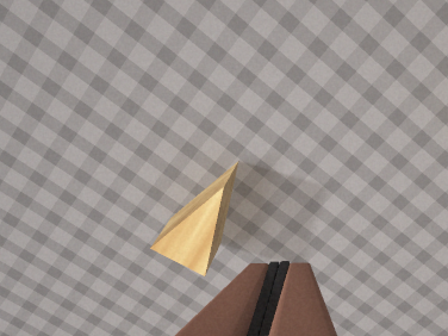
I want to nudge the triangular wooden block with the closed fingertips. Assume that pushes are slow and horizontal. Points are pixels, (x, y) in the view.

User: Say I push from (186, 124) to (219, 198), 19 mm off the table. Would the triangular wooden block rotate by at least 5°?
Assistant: Yes
